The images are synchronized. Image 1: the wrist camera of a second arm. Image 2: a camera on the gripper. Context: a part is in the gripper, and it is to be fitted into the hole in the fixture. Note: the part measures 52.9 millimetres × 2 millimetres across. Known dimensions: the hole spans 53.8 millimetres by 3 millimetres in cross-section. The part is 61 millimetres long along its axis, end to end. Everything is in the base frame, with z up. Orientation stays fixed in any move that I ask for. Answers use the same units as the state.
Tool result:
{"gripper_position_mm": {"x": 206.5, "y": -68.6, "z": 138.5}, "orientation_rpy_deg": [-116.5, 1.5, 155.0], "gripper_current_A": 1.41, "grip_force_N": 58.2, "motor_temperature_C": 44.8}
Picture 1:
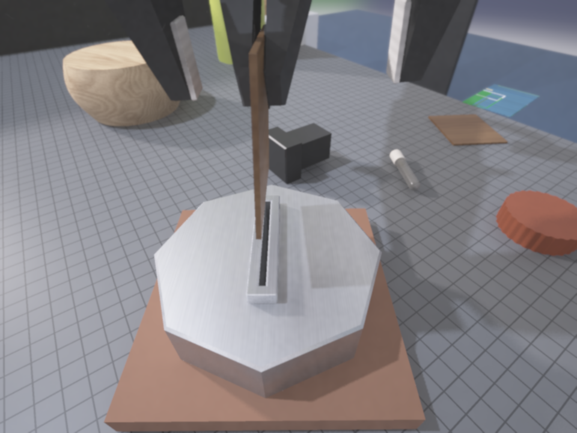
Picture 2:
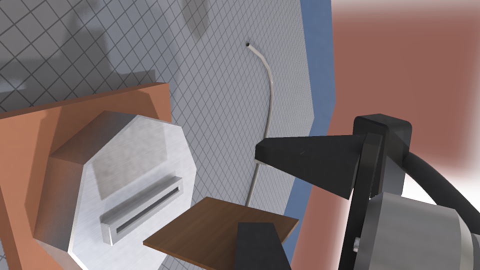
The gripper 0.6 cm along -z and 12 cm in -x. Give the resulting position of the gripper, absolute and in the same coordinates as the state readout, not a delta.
{"x": 86.5, "y": -68.6, "z": 132.5}
